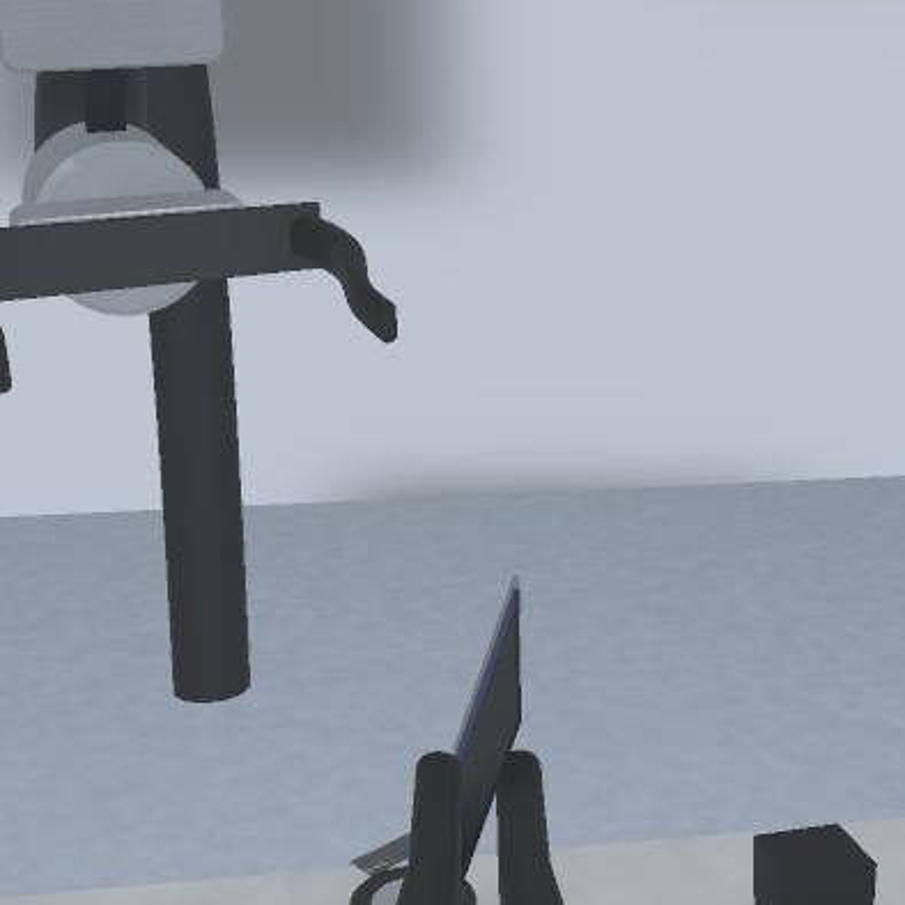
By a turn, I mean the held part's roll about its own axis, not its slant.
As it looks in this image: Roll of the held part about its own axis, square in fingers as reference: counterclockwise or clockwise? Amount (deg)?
Clockwise, 18 degrees

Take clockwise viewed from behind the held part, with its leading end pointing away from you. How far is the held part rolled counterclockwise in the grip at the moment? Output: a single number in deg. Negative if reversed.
-18

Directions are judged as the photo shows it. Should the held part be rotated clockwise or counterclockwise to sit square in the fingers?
Counterclockwise

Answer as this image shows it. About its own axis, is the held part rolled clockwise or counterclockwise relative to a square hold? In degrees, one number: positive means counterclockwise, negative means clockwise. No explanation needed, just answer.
-18
